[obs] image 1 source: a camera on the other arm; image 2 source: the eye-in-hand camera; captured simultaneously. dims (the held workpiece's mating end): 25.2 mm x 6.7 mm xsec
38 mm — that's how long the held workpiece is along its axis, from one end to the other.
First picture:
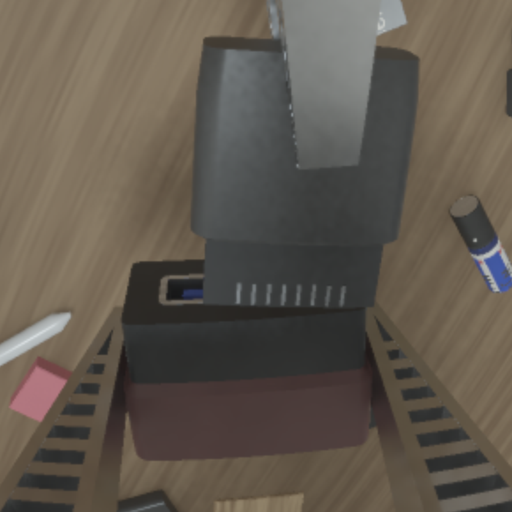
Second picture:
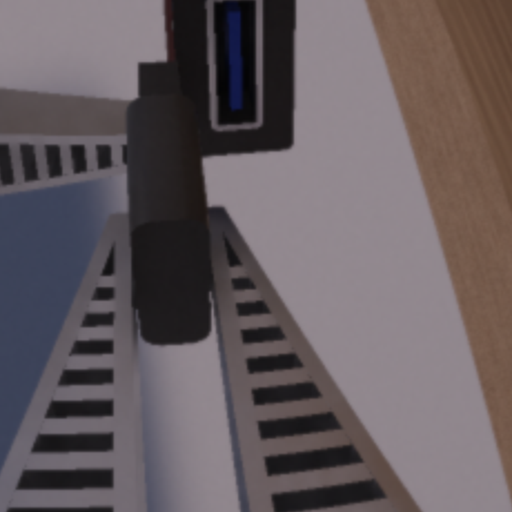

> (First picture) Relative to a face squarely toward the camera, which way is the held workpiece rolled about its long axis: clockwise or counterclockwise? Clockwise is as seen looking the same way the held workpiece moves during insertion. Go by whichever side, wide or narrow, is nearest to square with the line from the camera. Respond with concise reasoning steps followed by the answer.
Across its leading end, its midline runs from (203, 293) to (369, 296)
Square to the camera, that would run from (204, 287) to (370, 303)
So it's rolled about 9° counterclockwise
Answer: Counterclockwise
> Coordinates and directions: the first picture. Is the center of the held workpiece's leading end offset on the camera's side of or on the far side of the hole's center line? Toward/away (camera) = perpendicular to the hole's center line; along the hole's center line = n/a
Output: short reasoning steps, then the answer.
The first picture: leading end at (287, 296), hole at (241, 286)
The second picture: leading end at (160, 118), hole at (235, 64)
Let g be the gap along the axis, d the offset away from the first picture's camera, and s the offset to the right in the first picture
s ≈ 7.2 mm
In the first picture it looks -2.0 mm out along the axis: 0.86 g + 0.52 d - 0.02 s = -2.0
In the second picture it looks -14.6 mm across the axis (right is positive): 0.98 d - 0.21 s = -14.6
Solving: g = 5.9 mm, d = -13.4 mm
Answer: Camera's side
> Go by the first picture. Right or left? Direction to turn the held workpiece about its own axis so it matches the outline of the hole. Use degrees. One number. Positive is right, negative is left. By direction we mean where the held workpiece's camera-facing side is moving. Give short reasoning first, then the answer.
Across its leading end, its midline runs from (203, 293) to (369, 296)
Matched to the hole, that would run from (203, 294) to (368, 296)
So it's rolled about 1° left
Answer: +1
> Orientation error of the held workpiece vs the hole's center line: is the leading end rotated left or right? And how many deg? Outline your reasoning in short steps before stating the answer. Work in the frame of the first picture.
Leading end at (287, 296)
20 mm back along its center line: (299, 173)
If it were straight, that would be at (284, 174)
The difference has a component of 15.5 px right
At about 7.19 px/mm, that's 15.5 / 7.19 = 2.2 mm
Its rear end leans asin(2.2 / 20) = 6° that way, so its leading end points left
Answer: Left, 6°
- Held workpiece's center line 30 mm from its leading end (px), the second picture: (170, 247)
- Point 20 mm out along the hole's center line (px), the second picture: (248, 128)
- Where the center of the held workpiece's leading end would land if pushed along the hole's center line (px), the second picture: (159, 100)
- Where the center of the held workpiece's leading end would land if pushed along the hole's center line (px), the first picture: (288, 328)
